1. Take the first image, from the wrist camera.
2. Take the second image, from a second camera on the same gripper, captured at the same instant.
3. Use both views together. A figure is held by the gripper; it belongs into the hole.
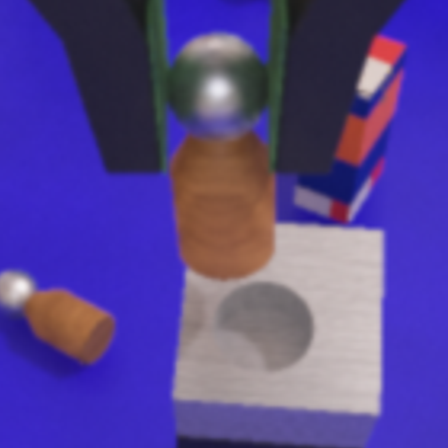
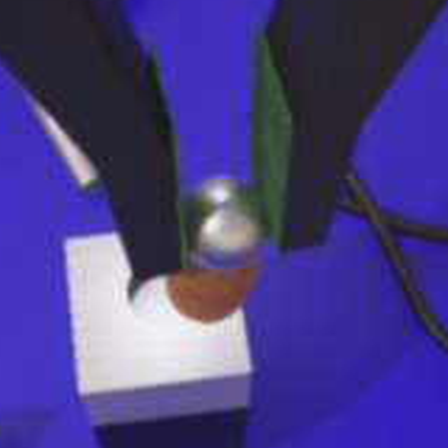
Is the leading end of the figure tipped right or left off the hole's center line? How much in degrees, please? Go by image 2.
4.7° left

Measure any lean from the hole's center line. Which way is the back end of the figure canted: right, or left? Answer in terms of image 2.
It's canted right.

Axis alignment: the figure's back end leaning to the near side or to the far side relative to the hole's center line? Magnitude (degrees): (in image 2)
12.7° to the near side

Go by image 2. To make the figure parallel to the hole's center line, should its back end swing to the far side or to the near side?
far side

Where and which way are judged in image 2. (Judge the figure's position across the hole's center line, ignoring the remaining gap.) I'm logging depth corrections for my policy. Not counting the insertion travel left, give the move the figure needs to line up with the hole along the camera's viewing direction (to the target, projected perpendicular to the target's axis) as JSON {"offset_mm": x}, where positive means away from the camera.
{"offset_mm": 6.9}

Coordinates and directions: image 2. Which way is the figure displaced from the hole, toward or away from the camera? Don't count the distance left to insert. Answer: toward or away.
toward

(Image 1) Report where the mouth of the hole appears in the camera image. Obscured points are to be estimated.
(263, 326)

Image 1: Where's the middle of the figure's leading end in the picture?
(227, 246)

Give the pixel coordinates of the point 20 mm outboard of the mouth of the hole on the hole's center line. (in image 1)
(269, 269)

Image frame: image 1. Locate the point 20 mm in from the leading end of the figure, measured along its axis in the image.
(221, 151)

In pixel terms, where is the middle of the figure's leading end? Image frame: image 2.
(205, 284)

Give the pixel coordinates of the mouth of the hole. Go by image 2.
(168, 289)

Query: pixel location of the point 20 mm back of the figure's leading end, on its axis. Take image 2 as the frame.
(216, 248)

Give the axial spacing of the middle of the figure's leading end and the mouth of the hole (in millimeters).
13.3

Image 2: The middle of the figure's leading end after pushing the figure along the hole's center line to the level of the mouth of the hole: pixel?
(206, 317)

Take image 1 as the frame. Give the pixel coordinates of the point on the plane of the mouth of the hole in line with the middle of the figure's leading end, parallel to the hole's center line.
(226, 285)
